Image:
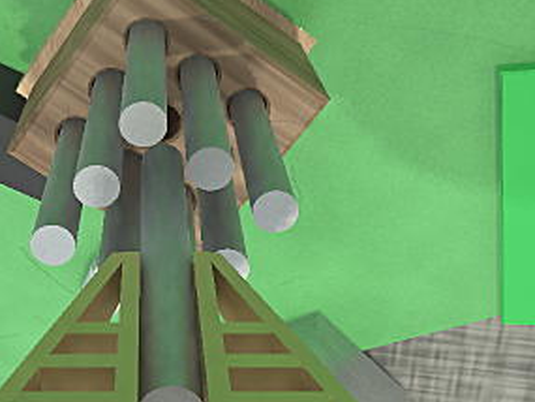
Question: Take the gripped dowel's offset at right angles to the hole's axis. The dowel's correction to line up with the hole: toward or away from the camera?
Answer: Away
